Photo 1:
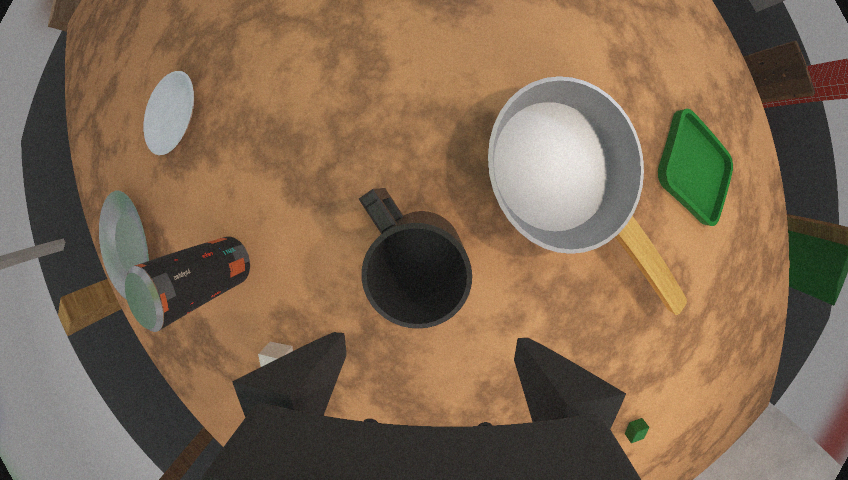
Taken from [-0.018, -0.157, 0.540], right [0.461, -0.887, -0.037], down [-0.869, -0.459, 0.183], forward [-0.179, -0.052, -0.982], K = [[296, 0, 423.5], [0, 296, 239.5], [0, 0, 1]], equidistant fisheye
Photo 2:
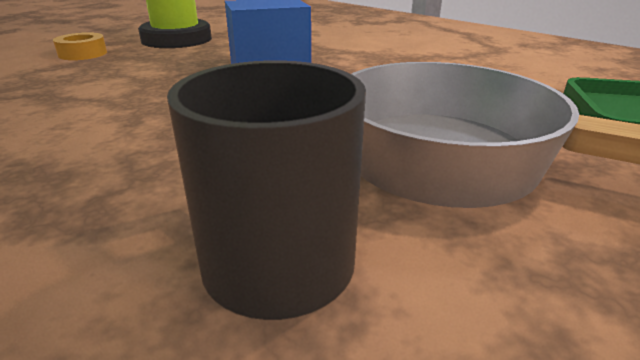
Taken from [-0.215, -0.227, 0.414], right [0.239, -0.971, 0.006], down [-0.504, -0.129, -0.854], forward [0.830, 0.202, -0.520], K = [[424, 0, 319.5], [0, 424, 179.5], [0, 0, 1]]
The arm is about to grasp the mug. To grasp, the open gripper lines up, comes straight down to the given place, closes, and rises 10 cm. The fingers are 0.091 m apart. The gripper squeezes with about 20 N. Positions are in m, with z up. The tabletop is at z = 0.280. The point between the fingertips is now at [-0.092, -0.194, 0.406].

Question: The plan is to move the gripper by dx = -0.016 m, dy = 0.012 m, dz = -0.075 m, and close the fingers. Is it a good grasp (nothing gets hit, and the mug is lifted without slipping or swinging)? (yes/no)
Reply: no

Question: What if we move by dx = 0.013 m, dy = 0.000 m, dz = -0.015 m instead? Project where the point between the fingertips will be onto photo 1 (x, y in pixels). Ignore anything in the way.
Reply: [441, 317]

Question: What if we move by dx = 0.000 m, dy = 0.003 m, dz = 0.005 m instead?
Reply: [426, 352]
